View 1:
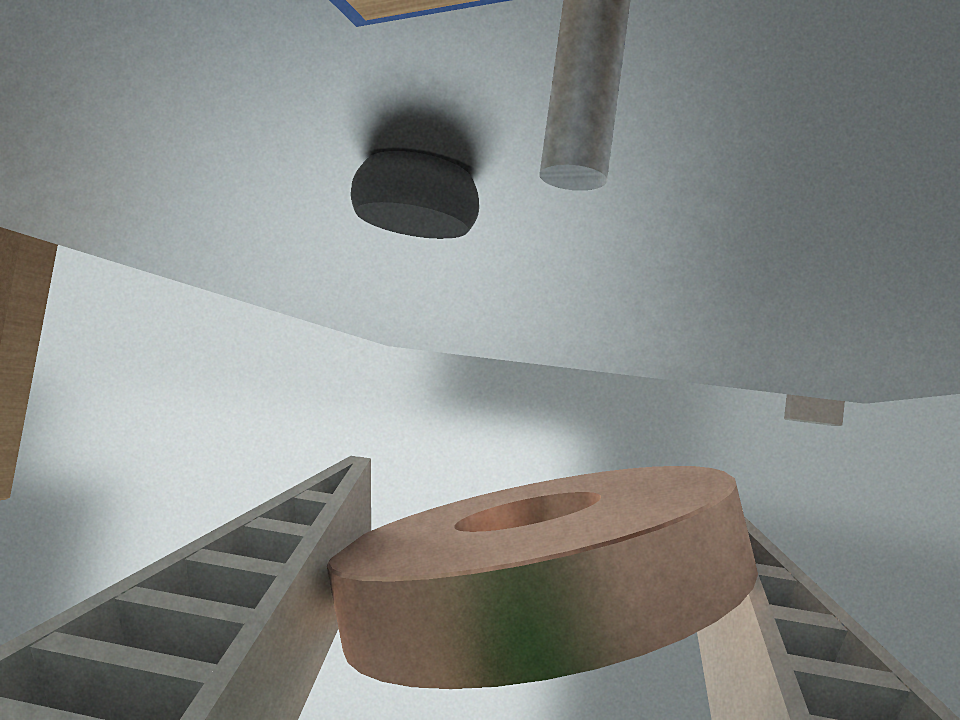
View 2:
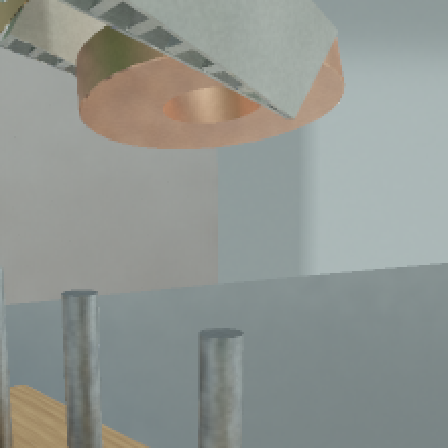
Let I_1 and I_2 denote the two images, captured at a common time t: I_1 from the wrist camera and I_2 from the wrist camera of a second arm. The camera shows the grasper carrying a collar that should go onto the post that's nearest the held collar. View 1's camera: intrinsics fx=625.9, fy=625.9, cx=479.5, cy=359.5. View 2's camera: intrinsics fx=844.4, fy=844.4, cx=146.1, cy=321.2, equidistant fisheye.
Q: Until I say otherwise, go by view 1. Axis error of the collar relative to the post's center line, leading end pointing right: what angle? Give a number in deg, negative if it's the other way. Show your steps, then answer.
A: Leading end at (527, 510)
10 mm back along its center line: (545, 593)
If it were straight, that would be at (515, 594)
The difference has a component of 28.9 px right
At about 8.45 px/mm, that's 28.9 / 8.45 = 3.4 mm
Its tail end leans asin(3.4 / 10) = 20° that way, so its leading end points left
=> -20
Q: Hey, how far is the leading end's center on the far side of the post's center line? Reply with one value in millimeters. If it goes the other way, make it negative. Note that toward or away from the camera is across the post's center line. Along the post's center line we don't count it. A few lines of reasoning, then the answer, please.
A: View 1: leading end at (527, 510), post at (572, 178)
View 2: leading end at (212, 105), post at (221, 333)
Let g be the gap along the axis, d the offset away from view 1's camera, and s the offset to the right in view 1
s ≈ -0.2 mm
In view 1 it looks 38.7 mm out along the axis: 0.93 g + 0.36 d = 38.7
In view 2 it looks -1.4 mm across the axis (right is positive): 0.94 d - 0.34 s = -1.4
Solving: g = 42.2 mm, d = -1.6 mm
=> -1.6
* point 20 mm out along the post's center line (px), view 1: (552, 332)
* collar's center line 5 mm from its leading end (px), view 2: (209, 80)
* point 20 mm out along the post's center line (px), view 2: (221, 226)
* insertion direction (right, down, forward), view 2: [0.02, 0.98, 0.22]
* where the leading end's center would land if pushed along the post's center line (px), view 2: (213, 333)
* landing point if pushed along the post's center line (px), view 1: (572, 173)
